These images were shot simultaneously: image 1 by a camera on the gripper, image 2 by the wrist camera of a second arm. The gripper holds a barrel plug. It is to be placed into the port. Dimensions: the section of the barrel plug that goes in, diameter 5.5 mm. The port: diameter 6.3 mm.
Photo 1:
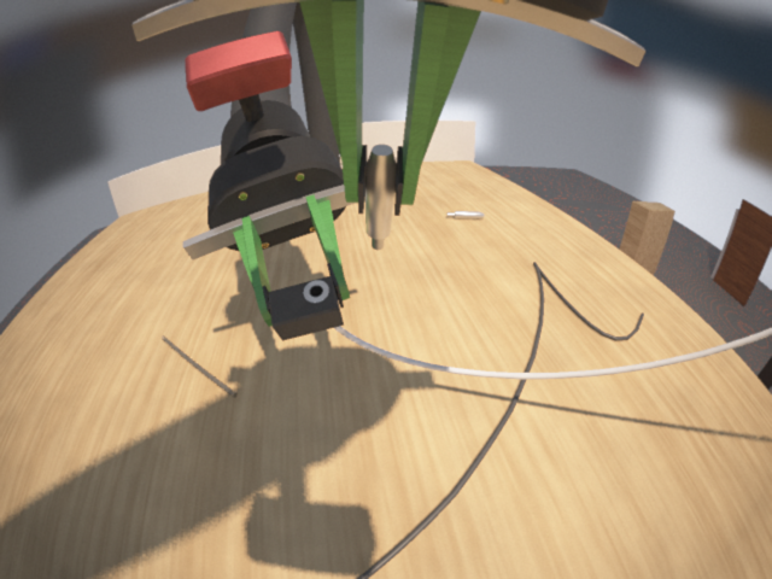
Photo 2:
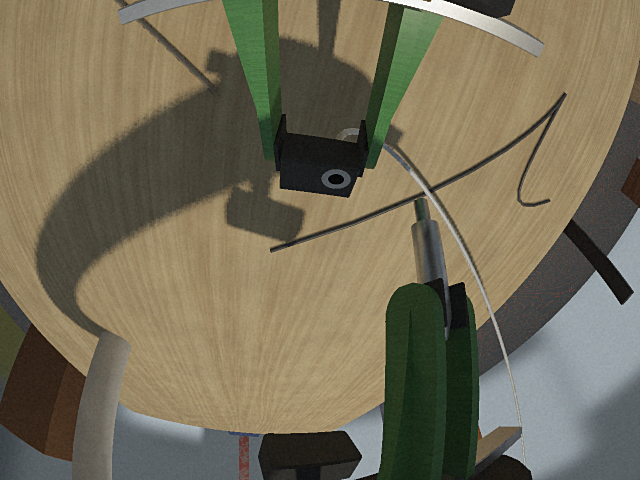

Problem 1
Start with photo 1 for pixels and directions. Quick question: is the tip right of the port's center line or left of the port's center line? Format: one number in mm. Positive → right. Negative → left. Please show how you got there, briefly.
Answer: Tip at (377, 246), port at (316, 291)
Gap along the axis ≈ 10.2 mm
Pushed straight in, it lands at (378, 260)
Its miss has a component of 66.9 px right
Scale that way ≈ 2.23 px/mm
Offset = 66.9 / 2.23 = 30.0 mm
Answer: 30.0

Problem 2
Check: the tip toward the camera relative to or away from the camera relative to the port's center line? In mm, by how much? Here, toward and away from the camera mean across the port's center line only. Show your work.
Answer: Photo 1: tip at (377, 246), port at (316, 291)
Photo 2: tip at (420, 200), port at (336, 179)
Let g be the gap along the axis, d the offset away from photo 1's camera, and s the offset to the right in photo 1
s ≈ 30.0 mm
In photo 1 it looks 9.2 mm out along the axis: 0.56 g + 0.81 d - 0.16 s = 9.2
In photo 2 it looks 6.2 mm out along the axis: 0.75 g - 0.64 d + 0.17 s = 6.2
Solving: g = 10.2 mm, d = 10.2 mm
Answer: Away, 10.2 mm

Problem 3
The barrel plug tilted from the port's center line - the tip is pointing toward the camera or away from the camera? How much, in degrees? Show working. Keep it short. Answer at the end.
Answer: If it were straight, the barrel plug would be seen about 40° from end-on
It's seen about 37° from end-on
Its tail end leans 40 - 37 = 3° toward the camera, so its tip points away from the camera
Answer: Away, 3°

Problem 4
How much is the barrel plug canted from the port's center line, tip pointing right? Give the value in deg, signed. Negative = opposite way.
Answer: -2
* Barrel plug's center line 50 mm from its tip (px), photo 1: (382, 151)
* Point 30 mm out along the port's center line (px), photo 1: (300, 247)
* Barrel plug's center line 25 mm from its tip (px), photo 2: (430, 264)
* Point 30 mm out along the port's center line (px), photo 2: (334, 248)
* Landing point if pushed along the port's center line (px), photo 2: (415, 179)
